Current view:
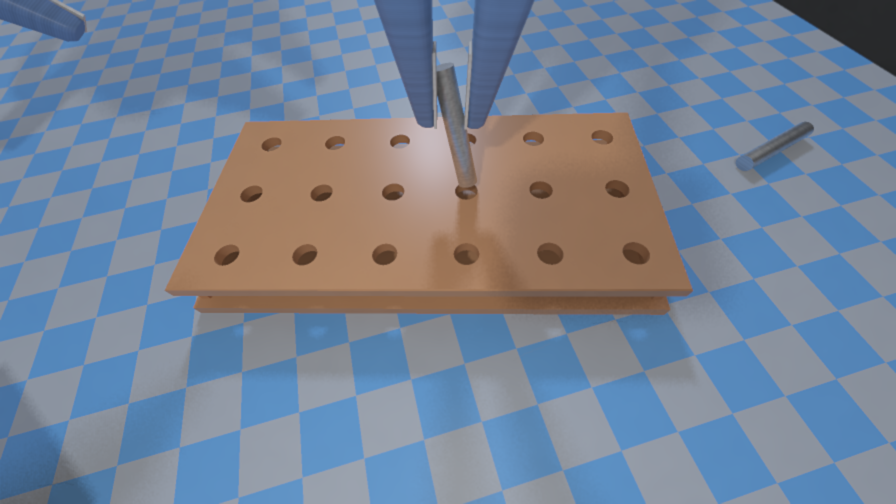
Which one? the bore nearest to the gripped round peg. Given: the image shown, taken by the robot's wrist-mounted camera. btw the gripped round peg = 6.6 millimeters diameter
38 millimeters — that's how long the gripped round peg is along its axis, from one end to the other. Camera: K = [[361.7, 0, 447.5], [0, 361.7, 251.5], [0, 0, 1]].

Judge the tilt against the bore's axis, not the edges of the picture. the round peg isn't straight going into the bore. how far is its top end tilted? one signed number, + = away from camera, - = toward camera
+16°

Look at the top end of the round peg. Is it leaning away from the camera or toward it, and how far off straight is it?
Away from the camera, 16 degrees

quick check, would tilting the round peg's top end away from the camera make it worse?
yes

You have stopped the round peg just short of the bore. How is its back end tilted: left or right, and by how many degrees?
Left, 11°

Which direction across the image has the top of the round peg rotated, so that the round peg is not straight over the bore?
Left

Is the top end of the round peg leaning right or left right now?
Left

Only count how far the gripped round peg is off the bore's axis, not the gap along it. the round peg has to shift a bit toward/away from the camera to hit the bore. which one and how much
toward, 2 mm

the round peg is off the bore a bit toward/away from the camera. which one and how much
away, 2 mm
